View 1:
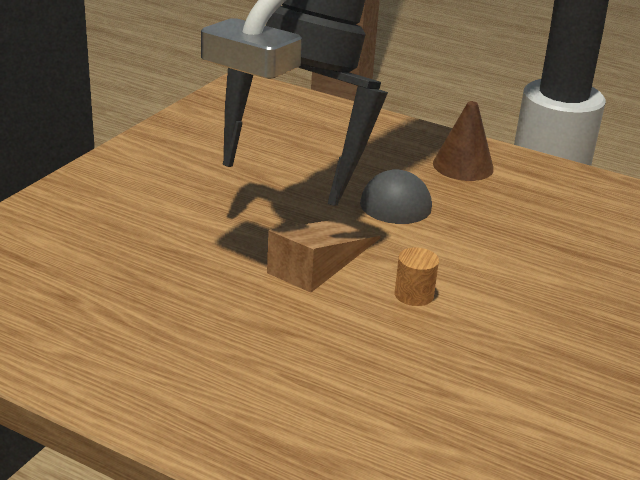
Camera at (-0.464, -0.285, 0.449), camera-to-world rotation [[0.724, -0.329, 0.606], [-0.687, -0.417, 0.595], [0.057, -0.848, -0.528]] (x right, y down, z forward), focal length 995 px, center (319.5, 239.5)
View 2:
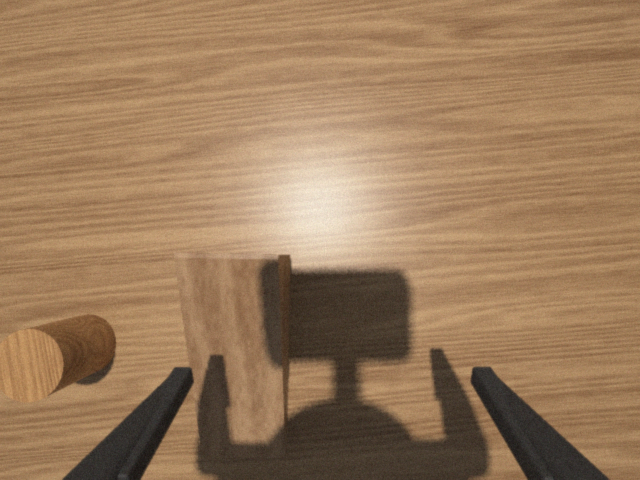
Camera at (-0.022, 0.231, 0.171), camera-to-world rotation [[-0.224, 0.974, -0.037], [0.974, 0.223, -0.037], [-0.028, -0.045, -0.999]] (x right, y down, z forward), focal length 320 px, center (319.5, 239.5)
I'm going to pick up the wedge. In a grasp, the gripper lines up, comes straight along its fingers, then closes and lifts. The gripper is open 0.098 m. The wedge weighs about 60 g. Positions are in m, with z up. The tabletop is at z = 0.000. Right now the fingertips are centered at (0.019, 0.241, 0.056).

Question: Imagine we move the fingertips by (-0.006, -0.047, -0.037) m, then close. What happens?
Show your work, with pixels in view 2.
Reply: Open fingertips: (135, 309) and (340, 308)
Their height above the table: 0.019 m
Way in: clear.
The fingers overlap it by 0.012 m from their tips.
Width at the pads: 0.042 m
Once gripped, the pads press on it head-on.
Weight: about 60 g
Center of mass: (241, 329)
The pads can hold that.
Answer: It's held firmly, and lifts cleanly.
